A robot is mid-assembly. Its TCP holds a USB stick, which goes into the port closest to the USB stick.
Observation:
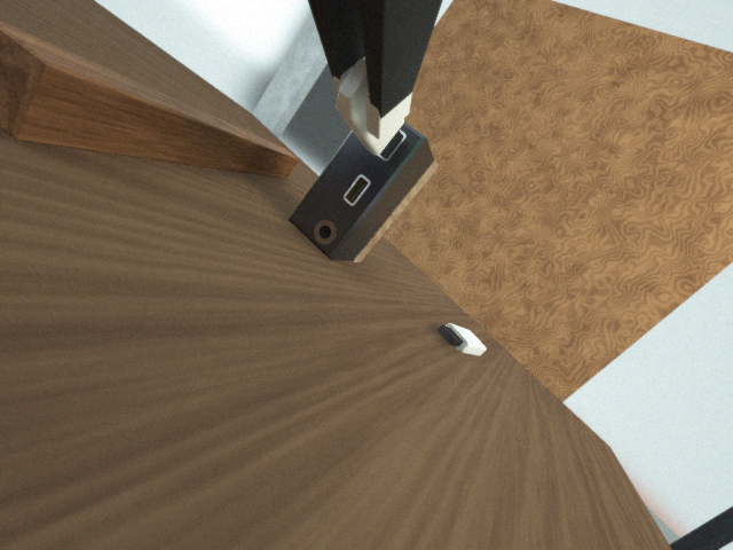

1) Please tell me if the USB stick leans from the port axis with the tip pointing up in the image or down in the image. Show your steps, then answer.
Tip at [390, 145]
50 mm back along its center line: [355, 78]
If it were straight, that would be at [350, 84]
The difference has a component of 5.0 px up in the image
At about 3.42 px/mm, that's 5.0 / 3.42 = 1.5 mm
Its back end leans asin(1.5 / 50) = 2° that way, so its tip points down in the image
So: Down
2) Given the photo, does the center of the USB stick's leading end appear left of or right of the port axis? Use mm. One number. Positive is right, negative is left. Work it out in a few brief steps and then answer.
Tip at [390, 145], port at [391, 144]
Gap along the axis ≈ 2.3 mm
Pushed straight in, it lands at [391, 147]
Its miss has a component of 0.4 px right
Scale that way ≈ 2.11 px/mm
Offset = 0.4 / 2.11 = 0.2 mm
So: 0.2
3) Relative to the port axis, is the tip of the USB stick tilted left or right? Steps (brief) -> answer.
Tip at [390, 145]
50 mm back along its center line: [355, 78]
If it were straight, that would be at [350, 84]
The difference has a component of 4.5 px right
At about 3.18 px/mm, that's 4.5 / 3.18 = 1.4 mm
Its back end leans asin(1.4 / 50) = 2° that way, so its tip points left
So: Left
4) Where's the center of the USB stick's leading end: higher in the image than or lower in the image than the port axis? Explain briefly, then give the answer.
Tip at [390, 145], port at [391, 144]
Gap along the axis ≈ 2.3 mm
Pushed straight in, it lands at [391, 147]
Its miss has a component of 2.5 px down in the image
Scale that way ≈ 2.18 px/mm
Offset = 2.5 / 2.18 = 1.1 mm
So: Lower
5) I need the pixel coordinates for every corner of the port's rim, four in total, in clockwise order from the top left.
[395, 129], [404, 136], [386, 159], [378, 152]
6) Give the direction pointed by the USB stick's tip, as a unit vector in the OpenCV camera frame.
[0.29, -0.01, 0.96]
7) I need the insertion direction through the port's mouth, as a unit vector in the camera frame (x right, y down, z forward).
[0.32, -0.04, 0.95]
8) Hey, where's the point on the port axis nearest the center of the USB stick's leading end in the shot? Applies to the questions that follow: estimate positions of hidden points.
[389, 142]
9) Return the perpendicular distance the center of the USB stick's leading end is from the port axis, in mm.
1.2 mm
